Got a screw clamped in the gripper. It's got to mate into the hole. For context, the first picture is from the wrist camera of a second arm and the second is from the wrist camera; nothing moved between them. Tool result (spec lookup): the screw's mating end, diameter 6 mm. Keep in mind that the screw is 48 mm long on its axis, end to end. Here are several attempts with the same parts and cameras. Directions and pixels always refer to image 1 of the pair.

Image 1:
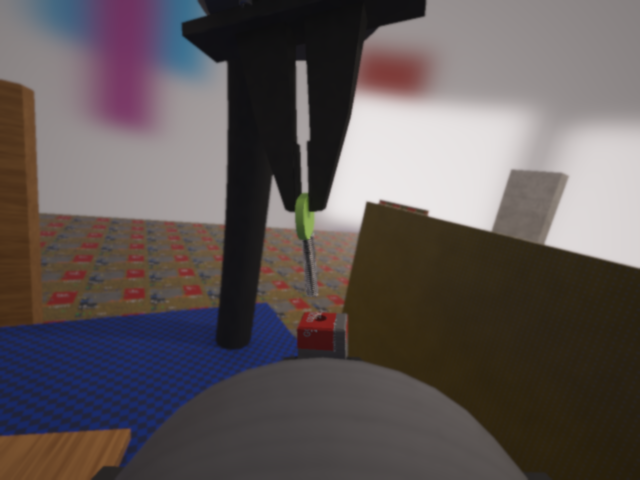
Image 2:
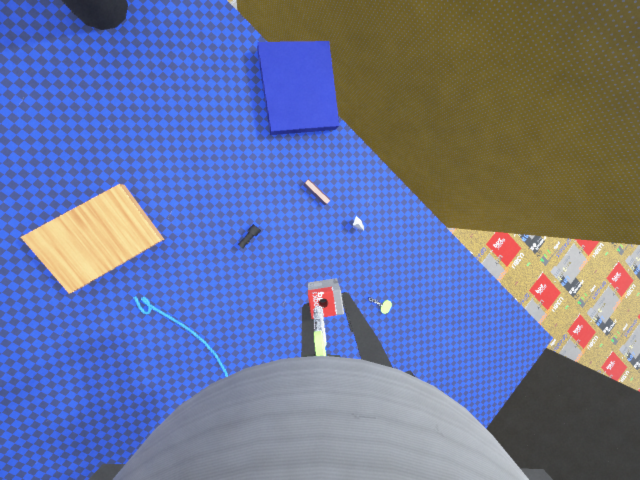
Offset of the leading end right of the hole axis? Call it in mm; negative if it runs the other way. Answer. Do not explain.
-3.5
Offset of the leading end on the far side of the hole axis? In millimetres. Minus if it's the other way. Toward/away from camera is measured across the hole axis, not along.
1.2
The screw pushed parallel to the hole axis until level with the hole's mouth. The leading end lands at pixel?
(312, 317)
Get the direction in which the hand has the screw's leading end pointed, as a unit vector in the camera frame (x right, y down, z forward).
[0.06, 0.92, 0.39]

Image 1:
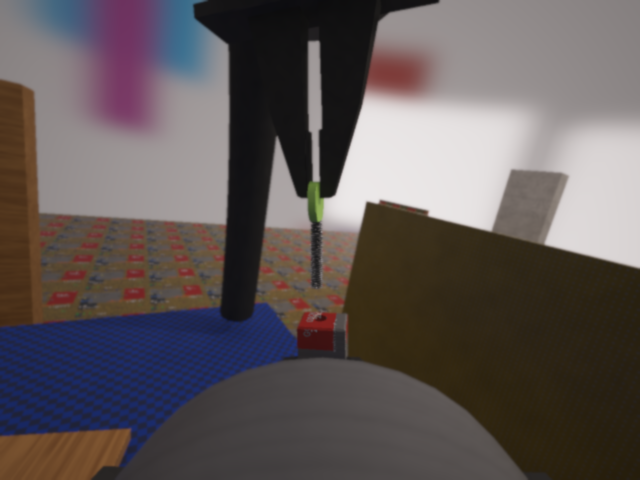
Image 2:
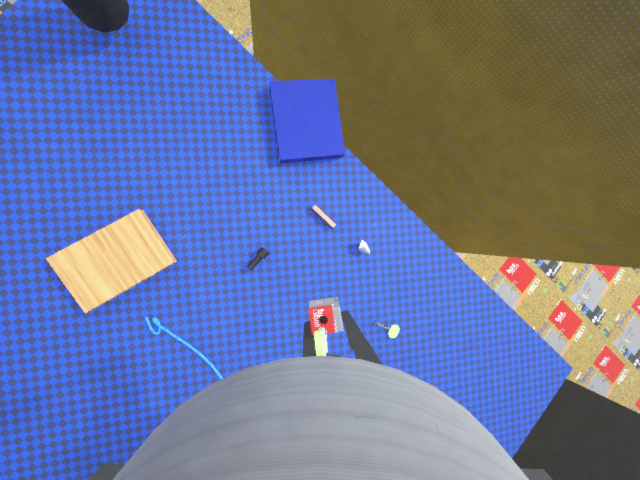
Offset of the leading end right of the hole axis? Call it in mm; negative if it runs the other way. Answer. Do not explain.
-1.3
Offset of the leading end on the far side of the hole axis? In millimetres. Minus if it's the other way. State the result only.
-1.7
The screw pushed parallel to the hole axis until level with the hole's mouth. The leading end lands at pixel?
(317, 319)
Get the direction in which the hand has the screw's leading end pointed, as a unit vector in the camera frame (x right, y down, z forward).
[0.00, 0.99, 0.14]
